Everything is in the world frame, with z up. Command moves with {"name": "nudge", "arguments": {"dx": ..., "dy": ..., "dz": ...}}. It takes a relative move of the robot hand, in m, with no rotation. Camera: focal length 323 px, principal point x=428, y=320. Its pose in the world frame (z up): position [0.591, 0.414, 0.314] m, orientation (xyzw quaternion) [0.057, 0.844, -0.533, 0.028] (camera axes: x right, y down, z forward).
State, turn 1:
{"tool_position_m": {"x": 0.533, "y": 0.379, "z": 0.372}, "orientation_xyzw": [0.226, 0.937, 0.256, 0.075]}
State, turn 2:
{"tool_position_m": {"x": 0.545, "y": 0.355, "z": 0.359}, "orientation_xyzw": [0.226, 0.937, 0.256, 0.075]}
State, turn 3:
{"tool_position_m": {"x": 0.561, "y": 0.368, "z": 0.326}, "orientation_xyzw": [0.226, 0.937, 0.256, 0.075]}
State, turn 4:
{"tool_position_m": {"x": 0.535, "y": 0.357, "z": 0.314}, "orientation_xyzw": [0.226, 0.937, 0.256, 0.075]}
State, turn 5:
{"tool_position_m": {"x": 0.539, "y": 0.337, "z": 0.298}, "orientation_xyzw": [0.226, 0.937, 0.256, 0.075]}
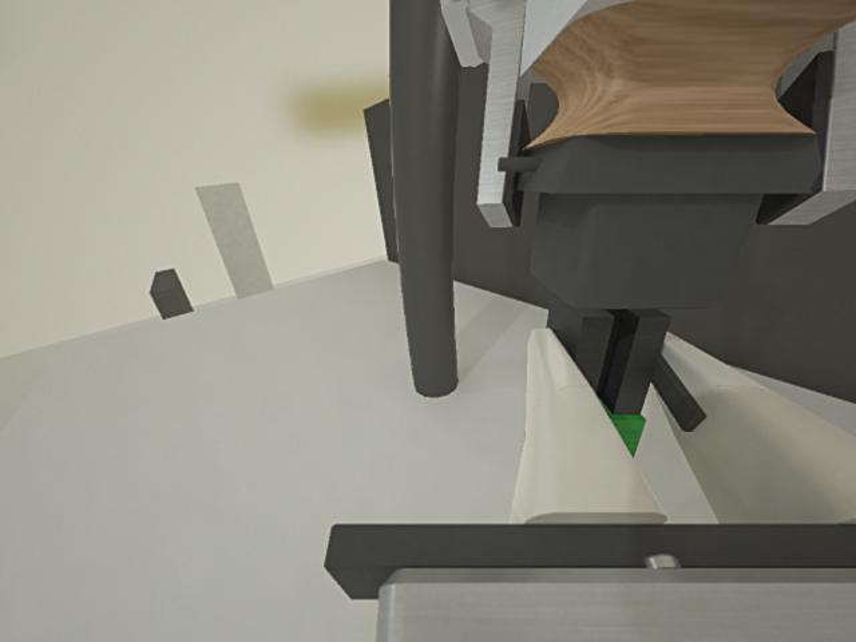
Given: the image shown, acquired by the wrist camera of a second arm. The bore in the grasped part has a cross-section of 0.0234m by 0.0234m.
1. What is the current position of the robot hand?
{"x": 0.539, "y": 0.337, "z": 0.298}
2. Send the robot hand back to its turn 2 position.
{"name": "nudge", "arguments": {"dx": 0.006, "dy": 0.018, "dz": 0.061}}
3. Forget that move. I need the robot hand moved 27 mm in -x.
{"name": "nudge", "arguments": {"dx": -0.027, "dy": 0.000, "dz": 0.000}}
